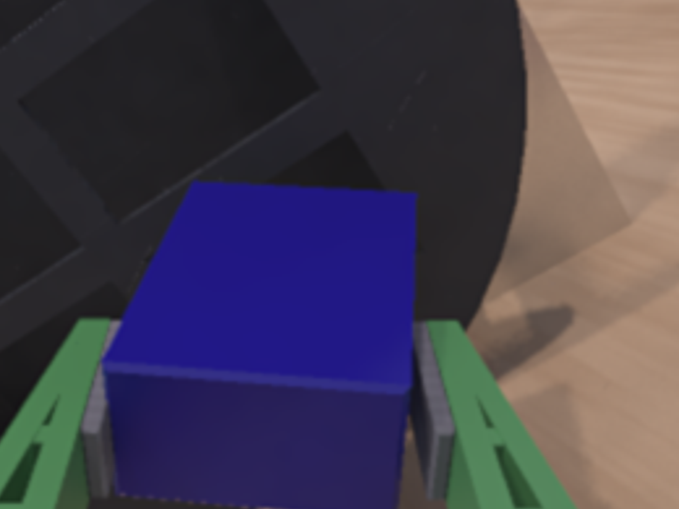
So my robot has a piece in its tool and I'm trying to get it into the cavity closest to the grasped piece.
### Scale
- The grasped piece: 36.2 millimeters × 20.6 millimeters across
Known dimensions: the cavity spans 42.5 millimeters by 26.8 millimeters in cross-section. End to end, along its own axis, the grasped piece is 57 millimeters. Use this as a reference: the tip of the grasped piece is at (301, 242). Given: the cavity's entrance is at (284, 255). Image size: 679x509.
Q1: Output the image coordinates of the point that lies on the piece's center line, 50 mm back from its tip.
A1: (259, 416)
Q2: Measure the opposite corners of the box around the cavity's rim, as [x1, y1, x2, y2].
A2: [143, 129, 426, 365]
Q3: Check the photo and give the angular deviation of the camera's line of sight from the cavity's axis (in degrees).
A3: 25°
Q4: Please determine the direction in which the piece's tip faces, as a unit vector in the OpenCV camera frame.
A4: [0.15, -0.54, 0.82]
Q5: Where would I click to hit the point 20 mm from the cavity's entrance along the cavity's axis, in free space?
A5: (285, 309)
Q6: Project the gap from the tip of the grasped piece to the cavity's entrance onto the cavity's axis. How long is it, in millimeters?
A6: 7.5 mm
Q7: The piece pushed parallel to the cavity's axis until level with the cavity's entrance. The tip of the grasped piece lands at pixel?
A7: (300, 225)
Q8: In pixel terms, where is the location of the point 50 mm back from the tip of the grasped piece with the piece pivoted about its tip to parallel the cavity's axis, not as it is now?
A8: (312, 409)
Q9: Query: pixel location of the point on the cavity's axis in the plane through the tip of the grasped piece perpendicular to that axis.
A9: (284, 274)
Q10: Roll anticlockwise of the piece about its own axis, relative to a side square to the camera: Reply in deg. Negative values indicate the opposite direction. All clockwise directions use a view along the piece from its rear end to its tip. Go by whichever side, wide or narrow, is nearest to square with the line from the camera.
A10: 11
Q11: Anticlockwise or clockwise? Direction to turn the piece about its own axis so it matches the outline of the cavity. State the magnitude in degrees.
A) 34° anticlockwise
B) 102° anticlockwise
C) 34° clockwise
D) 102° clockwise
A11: A
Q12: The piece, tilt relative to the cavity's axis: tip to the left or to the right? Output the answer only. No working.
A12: Right
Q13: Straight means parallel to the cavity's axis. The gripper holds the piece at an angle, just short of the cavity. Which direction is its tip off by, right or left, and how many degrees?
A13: Right, 8 degrees
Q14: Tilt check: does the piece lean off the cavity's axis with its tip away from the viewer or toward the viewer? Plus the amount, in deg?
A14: Toward, 1°
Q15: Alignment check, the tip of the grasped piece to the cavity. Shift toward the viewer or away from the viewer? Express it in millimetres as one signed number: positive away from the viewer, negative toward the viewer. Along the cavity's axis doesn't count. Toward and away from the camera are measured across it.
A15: 5.7
